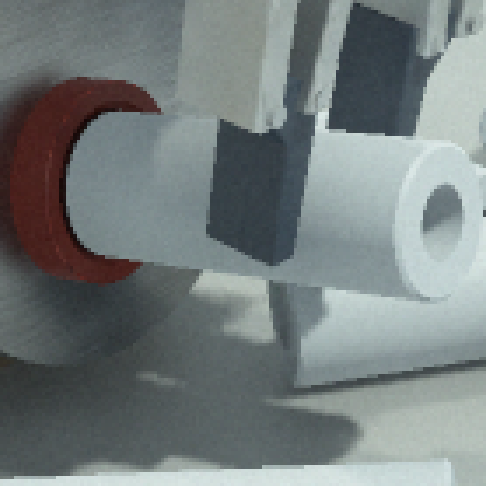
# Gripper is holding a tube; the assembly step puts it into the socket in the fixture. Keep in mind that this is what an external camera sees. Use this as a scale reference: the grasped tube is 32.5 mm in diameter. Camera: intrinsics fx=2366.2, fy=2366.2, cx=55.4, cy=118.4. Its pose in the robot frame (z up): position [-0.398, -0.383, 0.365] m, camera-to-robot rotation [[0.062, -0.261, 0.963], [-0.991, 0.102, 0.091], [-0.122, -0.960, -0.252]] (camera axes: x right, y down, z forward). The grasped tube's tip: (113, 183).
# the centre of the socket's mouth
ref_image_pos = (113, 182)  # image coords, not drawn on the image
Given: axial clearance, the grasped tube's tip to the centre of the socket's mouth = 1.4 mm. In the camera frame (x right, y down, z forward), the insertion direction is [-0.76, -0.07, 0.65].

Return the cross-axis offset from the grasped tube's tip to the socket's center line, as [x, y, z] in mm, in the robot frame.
[1.3, -1.0, -0.4]
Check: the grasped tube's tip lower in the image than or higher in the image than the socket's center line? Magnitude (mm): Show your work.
Leading end at (113, 183), socket at (113, 182)
Gap along the axis ≈ 1.4 mm
Pushed straight in, it lands at (108, 183)
Its miss has a component of 0.9 px toward the bottom of the picture
Scale that way ≈ 4.48 px/mm
Offset = 0.9 / 4.48 = 0.2 mm
Answer: 0.2 mm lower
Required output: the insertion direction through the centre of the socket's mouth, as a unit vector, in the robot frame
[0.60, 0.80, 0.00]
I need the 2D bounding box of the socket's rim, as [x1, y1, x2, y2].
[65, 110, 159, 255]
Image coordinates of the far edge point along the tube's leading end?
(158, 188)
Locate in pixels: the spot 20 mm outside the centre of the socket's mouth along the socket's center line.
(184, 191)
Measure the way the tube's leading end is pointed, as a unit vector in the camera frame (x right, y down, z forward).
[-0.76, -0.07, 0.65]
